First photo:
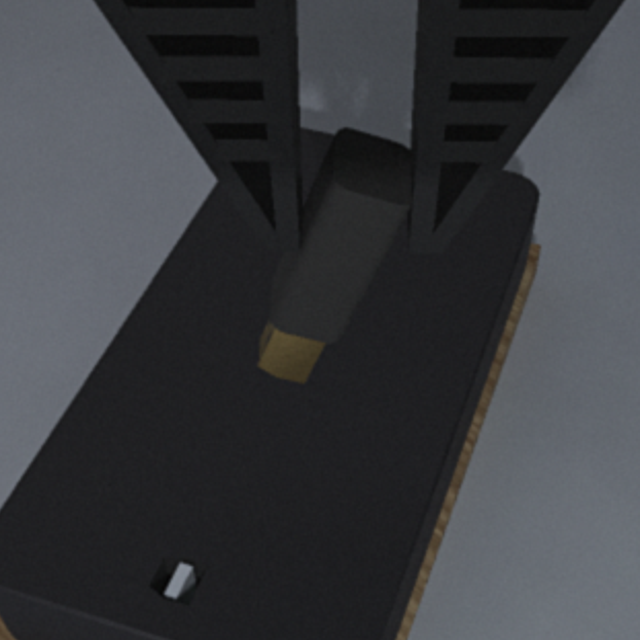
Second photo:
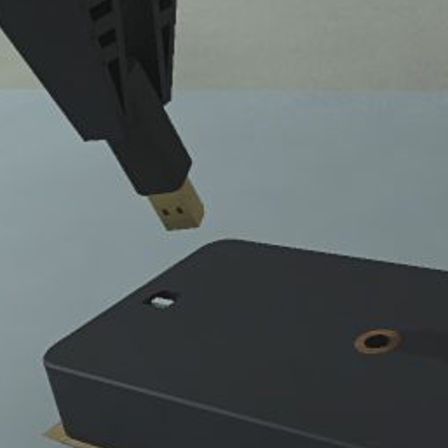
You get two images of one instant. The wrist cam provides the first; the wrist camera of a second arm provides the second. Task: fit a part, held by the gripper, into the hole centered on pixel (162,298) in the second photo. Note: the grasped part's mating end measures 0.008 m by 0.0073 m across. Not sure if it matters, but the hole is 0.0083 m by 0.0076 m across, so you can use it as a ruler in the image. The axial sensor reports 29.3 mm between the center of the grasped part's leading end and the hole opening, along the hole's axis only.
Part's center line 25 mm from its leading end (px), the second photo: [139, 132]
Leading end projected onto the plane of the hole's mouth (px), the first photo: [289, 473]
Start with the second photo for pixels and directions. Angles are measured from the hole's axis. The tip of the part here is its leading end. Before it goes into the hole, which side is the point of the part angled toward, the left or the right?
It's angled toward the right.
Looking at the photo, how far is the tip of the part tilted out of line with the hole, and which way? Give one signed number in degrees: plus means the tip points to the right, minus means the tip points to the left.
13°
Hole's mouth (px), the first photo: [177, 577]
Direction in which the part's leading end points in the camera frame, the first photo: [-0.33, 0.49, 0.81]
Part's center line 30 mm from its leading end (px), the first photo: [347, 222]
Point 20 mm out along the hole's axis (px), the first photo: [161, 507]
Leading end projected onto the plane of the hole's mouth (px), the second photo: [215, 333]
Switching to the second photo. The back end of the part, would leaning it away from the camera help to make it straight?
Yes
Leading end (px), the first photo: [282, 358]
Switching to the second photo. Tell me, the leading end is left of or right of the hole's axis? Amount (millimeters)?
Right, 10.3 mm
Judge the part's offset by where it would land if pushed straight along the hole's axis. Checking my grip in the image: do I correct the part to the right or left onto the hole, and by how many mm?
Left, 10.3 mm
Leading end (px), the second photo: [188, 218]
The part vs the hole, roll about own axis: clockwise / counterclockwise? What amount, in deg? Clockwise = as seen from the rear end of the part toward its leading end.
Counterclockwise, 18 deg
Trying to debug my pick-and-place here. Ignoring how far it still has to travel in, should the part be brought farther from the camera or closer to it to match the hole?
Farther
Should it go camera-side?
No.
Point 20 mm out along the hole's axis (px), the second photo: [144, 226]
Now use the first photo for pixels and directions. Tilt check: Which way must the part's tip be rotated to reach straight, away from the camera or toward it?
The tip must be rotated 8° toward the camera.
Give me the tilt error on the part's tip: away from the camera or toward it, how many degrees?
Away from the camera, 8°
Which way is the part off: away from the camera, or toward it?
away
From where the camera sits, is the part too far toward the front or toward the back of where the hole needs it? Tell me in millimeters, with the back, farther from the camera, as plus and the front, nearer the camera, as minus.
+18.1 mm
